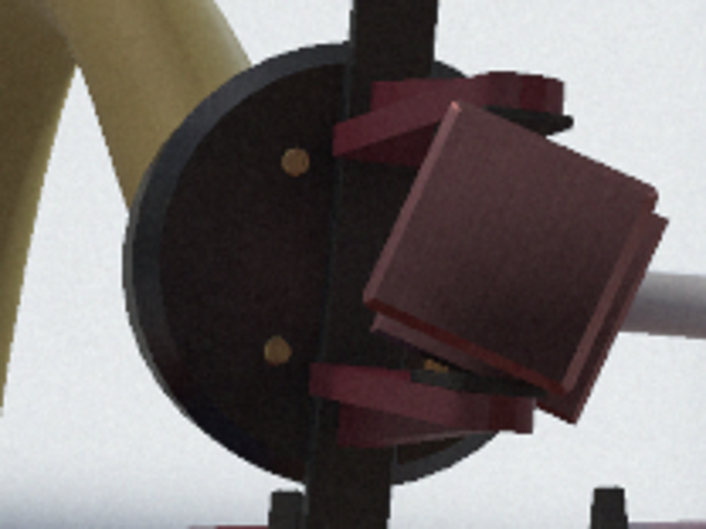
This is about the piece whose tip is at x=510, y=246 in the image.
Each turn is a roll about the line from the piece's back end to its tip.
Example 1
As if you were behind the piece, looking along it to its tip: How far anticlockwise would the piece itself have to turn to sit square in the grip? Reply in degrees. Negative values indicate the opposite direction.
-19

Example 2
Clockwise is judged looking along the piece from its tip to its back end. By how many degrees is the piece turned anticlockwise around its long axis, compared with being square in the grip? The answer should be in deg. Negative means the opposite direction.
-19

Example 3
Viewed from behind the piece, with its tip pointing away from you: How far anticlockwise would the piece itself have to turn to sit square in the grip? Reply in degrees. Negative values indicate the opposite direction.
-19

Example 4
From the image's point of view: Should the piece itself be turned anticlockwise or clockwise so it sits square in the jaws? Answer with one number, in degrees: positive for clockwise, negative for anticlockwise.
-19
